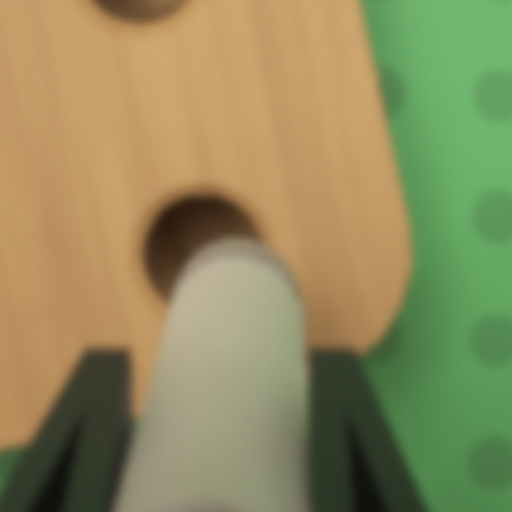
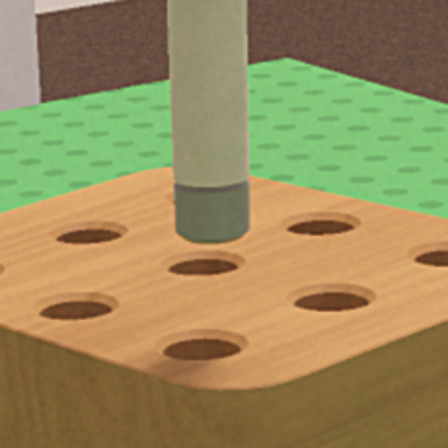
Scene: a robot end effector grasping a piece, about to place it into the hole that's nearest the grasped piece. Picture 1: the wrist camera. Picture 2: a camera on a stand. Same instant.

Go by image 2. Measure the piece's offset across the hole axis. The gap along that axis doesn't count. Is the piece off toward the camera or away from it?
toward

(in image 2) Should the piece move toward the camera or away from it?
away

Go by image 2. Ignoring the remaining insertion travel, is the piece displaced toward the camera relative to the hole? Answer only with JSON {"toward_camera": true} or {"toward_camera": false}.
{"toward_camera": true}

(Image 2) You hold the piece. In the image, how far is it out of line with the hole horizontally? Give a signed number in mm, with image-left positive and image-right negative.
-2 mm

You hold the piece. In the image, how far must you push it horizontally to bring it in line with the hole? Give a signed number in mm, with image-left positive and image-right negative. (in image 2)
+2 mm
